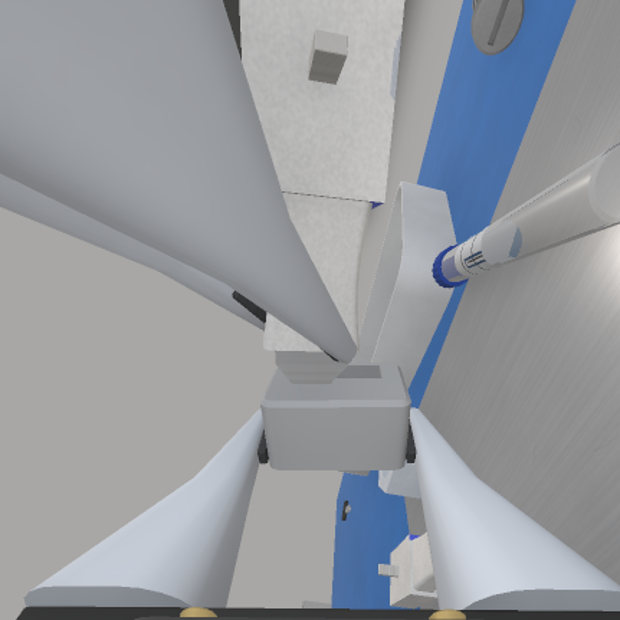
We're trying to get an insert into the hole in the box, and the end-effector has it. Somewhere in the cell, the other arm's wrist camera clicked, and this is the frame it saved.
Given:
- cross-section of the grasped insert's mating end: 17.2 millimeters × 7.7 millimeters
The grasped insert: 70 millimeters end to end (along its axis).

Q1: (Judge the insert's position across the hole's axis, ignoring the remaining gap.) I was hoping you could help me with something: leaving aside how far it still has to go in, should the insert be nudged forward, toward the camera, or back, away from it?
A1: back
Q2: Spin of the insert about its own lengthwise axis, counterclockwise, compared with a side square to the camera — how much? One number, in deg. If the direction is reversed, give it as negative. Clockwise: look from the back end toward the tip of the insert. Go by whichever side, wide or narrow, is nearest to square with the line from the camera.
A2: 7
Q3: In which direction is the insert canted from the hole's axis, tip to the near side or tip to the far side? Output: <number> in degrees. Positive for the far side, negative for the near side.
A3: -7
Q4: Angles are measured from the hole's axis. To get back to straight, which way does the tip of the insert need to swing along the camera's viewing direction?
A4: Away from the camera
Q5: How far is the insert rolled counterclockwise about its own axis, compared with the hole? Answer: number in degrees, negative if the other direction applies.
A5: 12
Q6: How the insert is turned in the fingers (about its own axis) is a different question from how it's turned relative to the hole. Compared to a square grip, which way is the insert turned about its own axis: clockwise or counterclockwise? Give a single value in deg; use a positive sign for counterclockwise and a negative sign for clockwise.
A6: -30
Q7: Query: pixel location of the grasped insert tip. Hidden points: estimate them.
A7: [310, 381]
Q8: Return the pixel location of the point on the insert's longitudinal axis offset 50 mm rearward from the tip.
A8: [316, 129]
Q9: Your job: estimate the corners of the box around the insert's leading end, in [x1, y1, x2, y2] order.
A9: [291, 379, 329, 384]
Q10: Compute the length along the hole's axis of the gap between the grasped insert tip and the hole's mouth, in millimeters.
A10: 2.7 mm
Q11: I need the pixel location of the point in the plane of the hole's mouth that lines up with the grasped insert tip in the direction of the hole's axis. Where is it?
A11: [311, 391]
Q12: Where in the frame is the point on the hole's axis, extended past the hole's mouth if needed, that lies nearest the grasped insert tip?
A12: [346, 362]
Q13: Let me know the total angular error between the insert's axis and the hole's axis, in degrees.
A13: 8°
